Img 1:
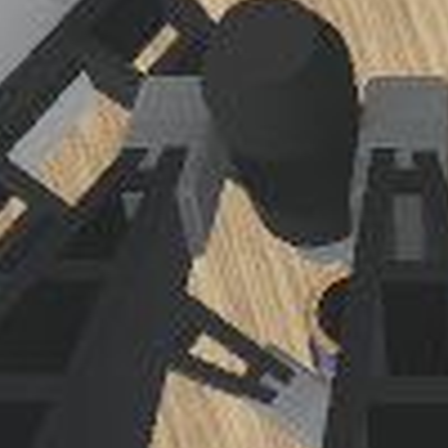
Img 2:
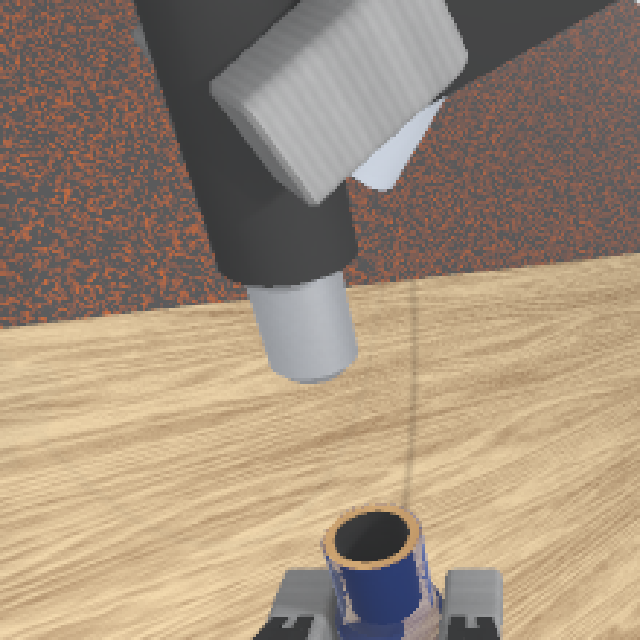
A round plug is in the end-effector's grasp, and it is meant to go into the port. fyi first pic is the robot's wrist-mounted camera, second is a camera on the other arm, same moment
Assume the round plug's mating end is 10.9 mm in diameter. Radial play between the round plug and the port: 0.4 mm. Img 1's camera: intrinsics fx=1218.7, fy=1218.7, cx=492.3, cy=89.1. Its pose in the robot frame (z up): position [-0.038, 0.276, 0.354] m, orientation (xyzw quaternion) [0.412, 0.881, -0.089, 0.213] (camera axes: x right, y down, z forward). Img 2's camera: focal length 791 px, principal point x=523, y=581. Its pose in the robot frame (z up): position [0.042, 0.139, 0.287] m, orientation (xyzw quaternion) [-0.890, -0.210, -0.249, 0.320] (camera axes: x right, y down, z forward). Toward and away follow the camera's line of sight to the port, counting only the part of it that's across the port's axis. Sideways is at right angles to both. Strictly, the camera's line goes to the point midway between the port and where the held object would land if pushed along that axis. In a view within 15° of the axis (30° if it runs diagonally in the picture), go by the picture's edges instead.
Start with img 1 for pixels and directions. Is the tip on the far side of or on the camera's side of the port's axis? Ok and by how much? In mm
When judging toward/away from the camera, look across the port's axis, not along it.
Far side, 2.2 mm
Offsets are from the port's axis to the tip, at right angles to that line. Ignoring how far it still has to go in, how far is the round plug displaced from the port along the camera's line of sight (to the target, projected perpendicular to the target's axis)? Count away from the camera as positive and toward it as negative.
+2.2 mm
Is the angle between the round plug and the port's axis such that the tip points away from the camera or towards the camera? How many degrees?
0 degrees
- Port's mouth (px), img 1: x=354, y=311
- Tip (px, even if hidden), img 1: x=328, y=229
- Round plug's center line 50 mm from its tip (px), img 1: x=267, y=46
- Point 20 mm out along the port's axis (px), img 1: x=339, y=268
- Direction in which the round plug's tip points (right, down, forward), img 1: [0.00, 0.46, 0.89]
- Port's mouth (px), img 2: x=371, y=536
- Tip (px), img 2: x=316, y=367
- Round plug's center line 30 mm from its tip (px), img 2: x=247, y=92
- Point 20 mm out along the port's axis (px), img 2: x=346, y=426
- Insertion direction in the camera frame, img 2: [0.03, 0.70, 0.72]
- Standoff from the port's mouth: 29.9 mm
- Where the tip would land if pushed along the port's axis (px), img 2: x=360, y=543
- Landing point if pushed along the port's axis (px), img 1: x=351, y=297
